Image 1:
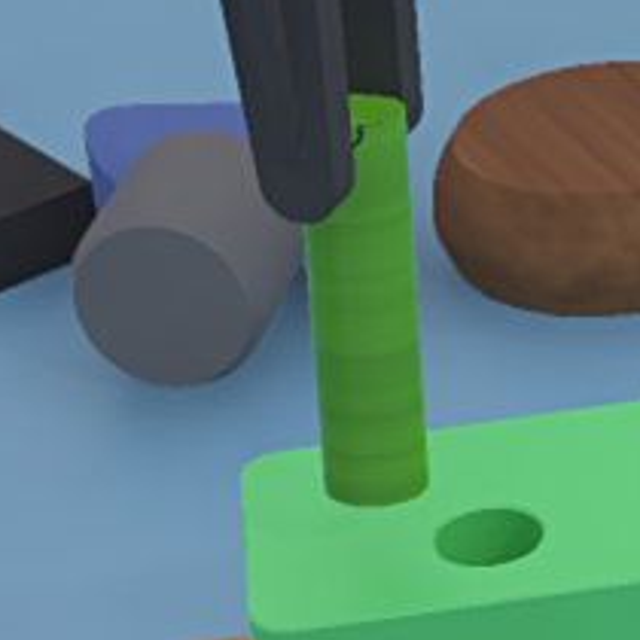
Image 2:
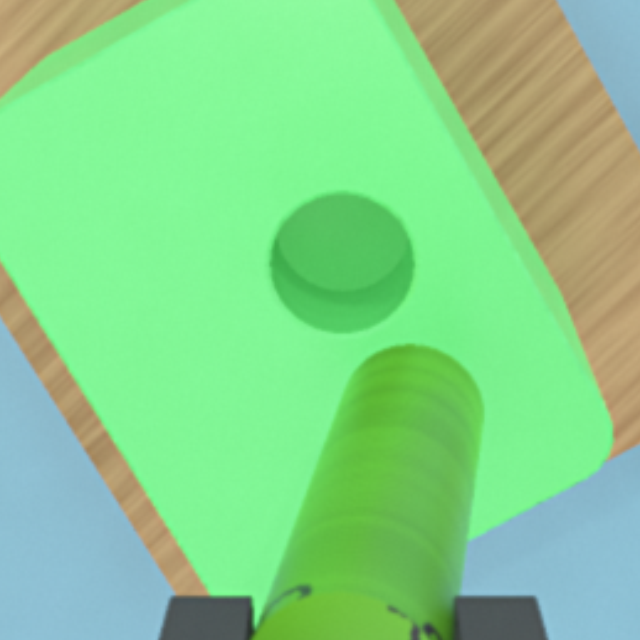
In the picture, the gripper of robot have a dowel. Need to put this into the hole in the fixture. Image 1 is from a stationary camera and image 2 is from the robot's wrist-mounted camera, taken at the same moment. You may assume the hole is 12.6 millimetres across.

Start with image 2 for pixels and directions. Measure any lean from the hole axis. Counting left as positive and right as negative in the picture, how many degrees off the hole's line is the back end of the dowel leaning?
7°
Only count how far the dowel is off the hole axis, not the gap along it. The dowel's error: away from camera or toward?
Away from the camera.
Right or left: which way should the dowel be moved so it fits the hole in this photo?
left
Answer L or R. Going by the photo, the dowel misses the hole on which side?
R
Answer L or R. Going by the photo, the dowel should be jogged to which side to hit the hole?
L
